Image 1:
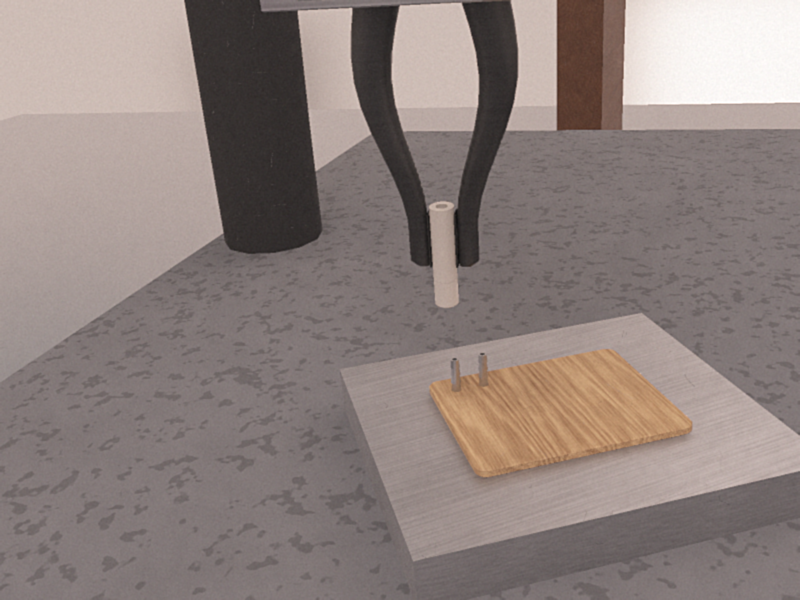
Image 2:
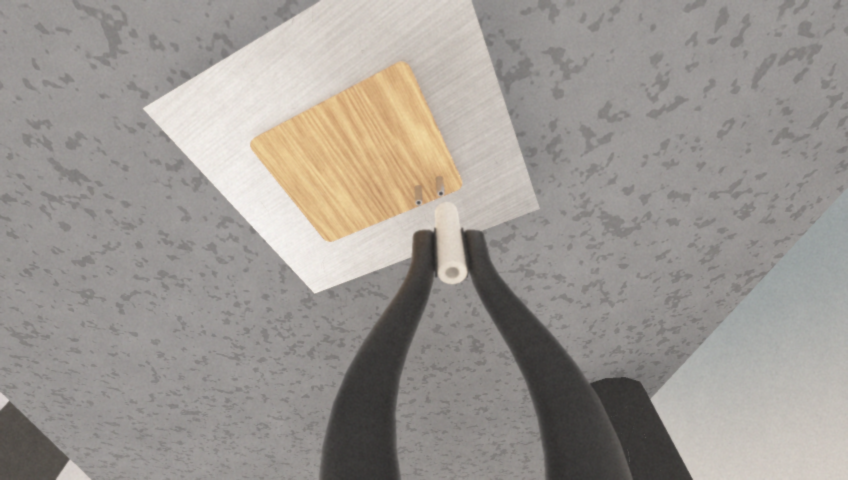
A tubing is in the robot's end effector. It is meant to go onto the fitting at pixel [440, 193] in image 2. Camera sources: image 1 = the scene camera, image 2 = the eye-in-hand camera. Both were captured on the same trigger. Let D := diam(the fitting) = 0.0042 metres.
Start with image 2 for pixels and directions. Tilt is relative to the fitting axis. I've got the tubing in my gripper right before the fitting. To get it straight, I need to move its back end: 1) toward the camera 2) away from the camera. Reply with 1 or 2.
2

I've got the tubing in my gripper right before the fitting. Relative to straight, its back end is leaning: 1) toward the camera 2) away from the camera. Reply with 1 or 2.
1

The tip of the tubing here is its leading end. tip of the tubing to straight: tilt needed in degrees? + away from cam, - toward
-5°

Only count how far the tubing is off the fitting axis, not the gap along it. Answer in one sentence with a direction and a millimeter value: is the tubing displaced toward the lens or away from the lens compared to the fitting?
It is displaced 8.5 mm toward the lens.

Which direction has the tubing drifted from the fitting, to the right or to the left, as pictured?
It has drifted to the right.
